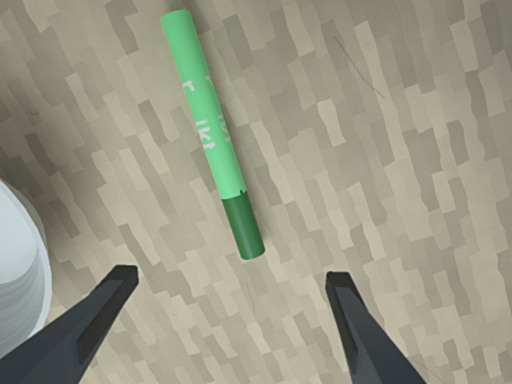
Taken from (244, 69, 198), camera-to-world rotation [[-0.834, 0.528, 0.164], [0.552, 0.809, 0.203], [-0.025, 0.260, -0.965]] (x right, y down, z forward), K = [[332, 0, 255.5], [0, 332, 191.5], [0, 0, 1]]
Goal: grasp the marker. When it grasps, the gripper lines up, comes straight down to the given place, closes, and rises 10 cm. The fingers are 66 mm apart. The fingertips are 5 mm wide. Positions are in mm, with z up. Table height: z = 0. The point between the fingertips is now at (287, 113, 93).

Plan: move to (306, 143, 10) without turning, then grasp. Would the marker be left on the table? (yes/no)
yes

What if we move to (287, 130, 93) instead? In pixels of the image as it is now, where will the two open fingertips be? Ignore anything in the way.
(168, 308) and (349, 315)

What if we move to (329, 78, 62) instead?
(42, 225) and (189, 230)

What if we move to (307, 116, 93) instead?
(100, 307) and (279, 313)

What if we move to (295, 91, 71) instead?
(109, 217) and (270, 222)

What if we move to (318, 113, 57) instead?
(115, 268) and (254, 273)

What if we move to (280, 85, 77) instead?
(121, 188) and (295, 193)

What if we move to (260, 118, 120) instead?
(193, 290) and (443, 298)
